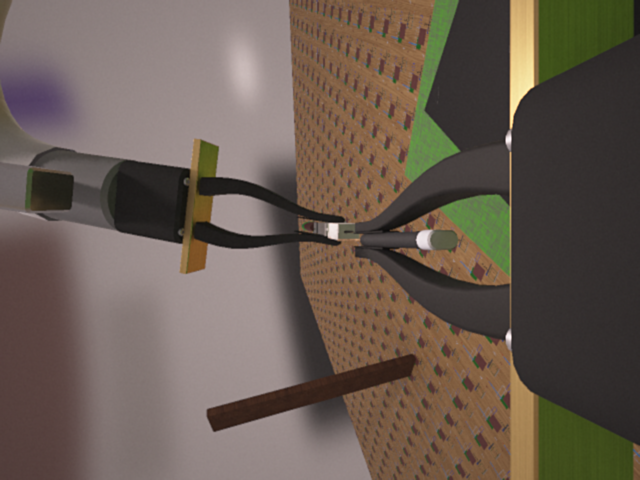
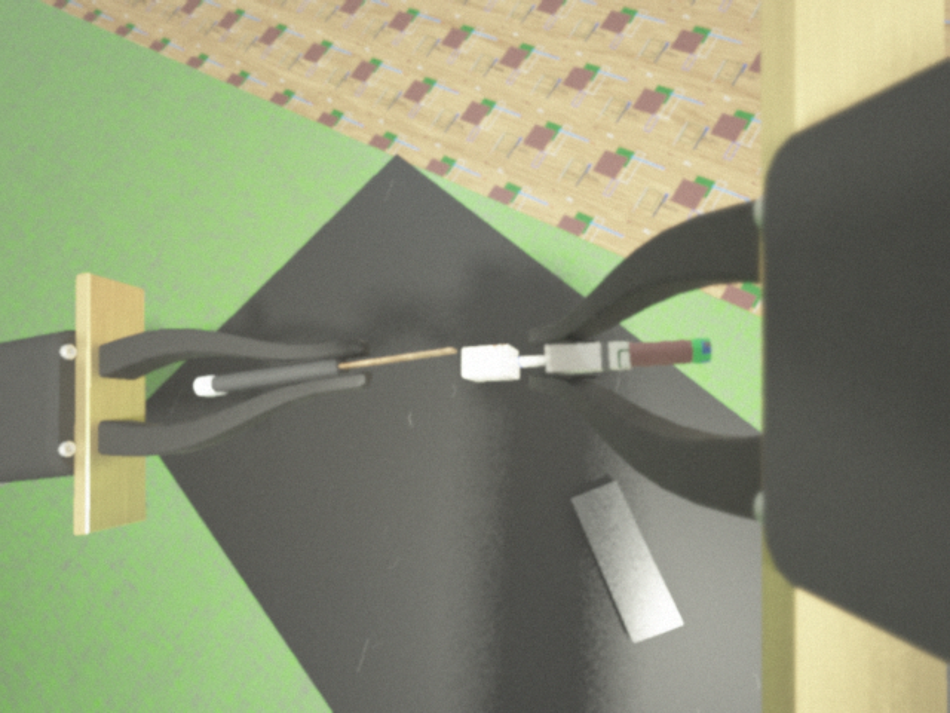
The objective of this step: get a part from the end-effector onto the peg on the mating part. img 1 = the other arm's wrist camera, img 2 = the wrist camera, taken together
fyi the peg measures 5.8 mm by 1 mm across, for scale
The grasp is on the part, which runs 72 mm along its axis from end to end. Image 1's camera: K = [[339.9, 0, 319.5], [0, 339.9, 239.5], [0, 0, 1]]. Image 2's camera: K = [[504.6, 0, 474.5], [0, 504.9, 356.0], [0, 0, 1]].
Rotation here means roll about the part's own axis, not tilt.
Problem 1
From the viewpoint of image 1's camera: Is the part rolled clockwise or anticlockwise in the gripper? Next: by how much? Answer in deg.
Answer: Anticlockwise, 8°

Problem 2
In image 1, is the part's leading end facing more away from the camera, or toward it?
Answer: Toward
